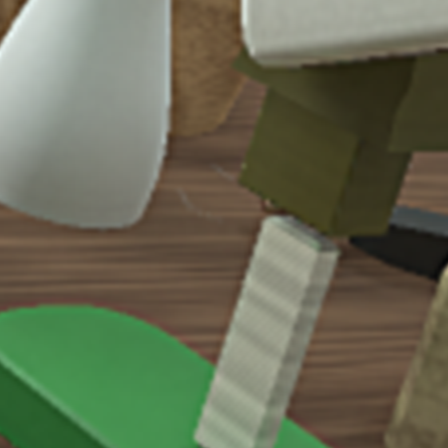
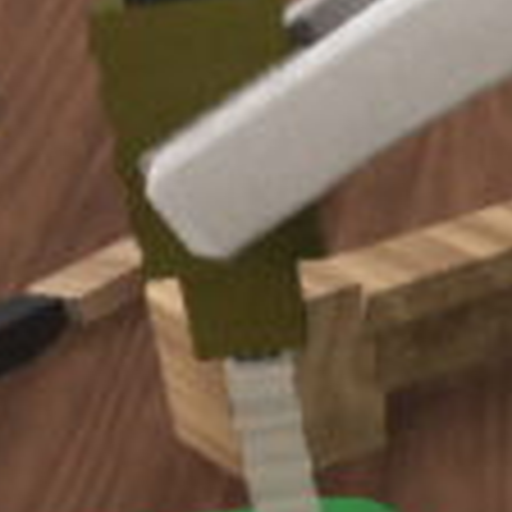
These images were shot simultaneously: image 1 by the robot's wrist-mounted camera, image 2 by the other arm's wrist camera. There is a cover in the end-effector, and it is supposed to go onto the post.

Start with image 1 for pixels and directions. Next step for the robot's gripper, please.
It's lined up and straight, so push it straight on.
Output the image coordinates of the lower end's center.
[310, 209]
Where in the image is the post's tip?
[303, 228]
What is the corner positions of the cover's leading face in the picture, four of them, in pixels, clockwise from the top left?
[234, 183], [292, 181], [387, 236], [329, 240]
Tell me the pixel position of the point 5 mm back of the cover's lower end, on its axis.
[330, 148]
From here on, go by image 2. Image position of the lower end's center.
[253, 341]
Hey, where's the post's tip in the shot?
[256, 357]
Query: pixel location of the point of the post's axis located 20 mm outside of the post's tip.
[212, 137]
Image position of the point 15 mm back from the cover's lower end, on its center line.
[220, 176]
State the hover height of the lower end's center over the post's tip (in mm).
1.6
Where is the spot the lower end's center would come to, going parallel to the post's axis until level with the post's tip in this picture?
[256, 357]
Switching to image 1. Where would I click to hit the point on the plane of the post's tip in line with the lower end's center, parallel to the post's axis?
[303, 228]
